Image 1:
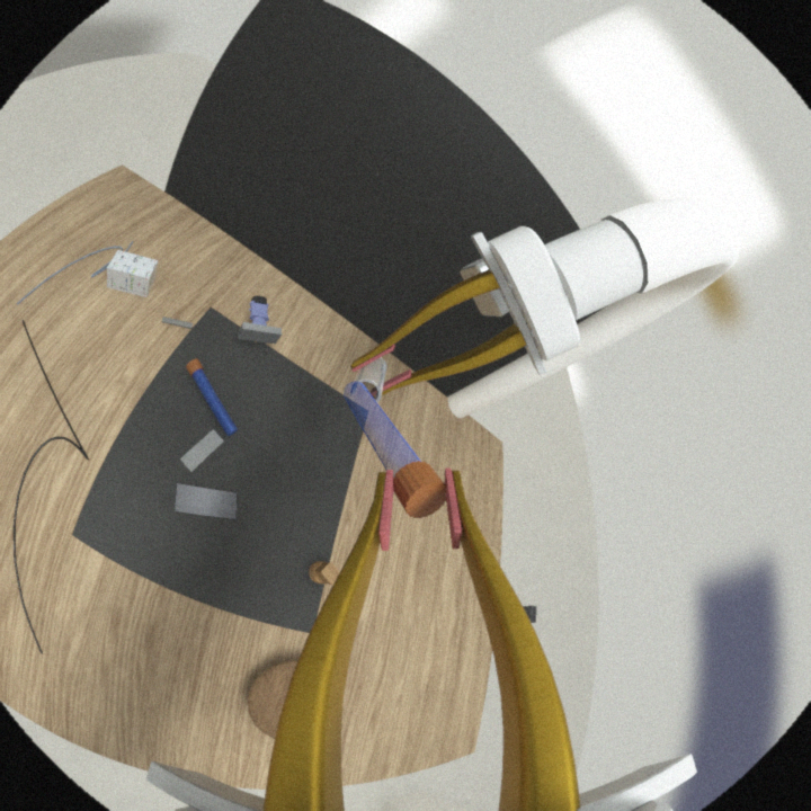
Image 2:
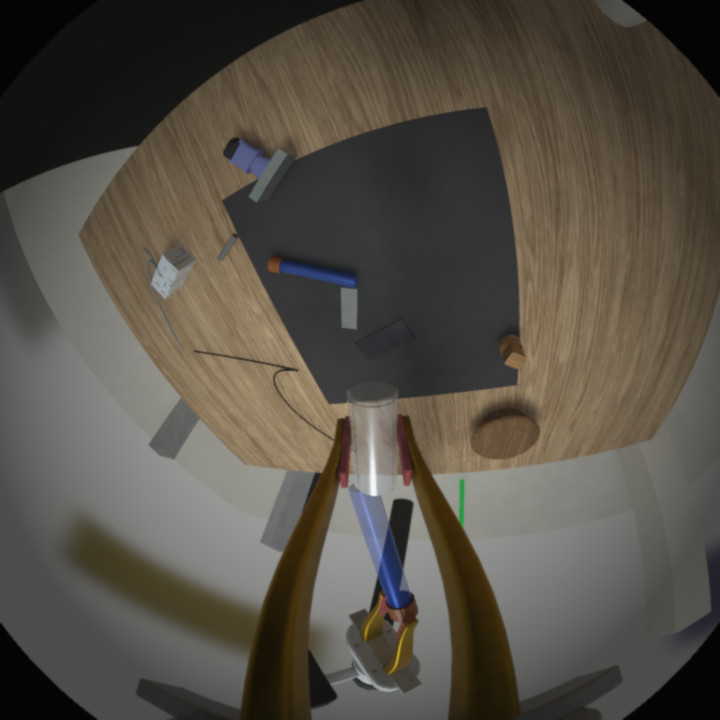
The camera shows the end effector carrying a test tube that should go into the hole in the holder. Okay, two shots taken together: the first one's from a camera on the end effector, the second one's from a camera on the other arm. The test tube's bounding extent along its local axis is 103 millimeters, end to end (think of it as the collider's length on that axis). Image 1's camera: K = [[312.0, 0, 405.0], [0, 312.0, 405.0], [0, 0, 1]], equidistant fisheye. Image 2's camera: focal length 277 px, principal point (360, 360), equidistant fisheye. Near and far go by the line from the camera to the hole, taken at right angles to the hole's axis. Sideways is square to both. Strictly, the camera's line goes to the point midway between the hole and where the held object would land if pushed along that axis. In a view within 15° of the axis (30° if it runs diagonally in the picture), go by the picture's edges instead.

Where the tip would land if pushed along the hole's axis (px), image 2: (361, 477)
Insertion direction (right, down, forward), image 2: [-0.05, -0.95, -0.30]
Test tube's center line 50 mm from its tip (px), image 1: (380, 431)
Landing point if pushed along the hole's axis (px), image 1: (355, 388)
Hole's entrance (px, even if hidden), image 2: (375, 481)
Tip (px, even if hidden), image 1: (354, 391)
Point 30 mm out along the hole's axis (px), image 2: (376, 519)
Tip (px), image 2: (362, 484)
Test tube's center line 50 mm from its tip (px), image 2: (385, 558)
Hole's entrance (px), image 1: (365, 393)
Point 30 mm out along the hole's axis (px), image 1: (359, 416)
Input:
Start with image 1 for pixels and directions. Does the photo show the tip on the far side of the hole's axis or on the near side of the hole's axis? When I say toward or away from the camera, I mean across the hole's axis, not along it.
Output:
Near side
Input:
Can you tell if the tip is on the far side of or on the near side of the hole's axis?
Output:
Near side
